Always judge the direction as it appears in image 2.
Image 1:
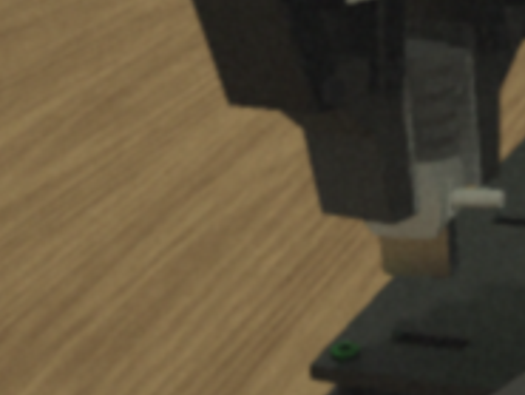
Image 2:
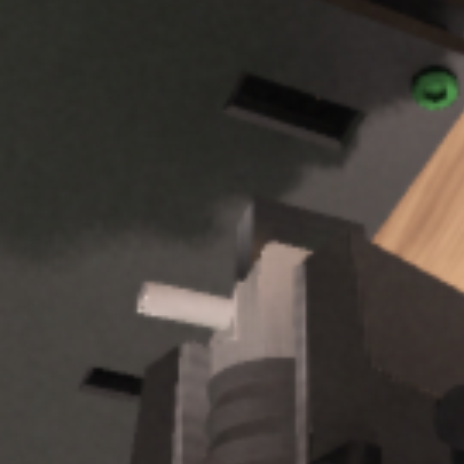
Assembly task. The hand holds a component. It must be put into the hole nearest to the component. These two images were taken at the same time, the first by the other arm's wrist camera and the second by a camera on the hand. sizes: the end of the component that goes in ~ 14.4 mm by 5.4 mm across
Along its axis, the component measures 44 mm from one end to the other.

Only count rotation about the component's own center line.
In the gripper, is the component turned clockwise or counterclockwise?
Counterclockwise
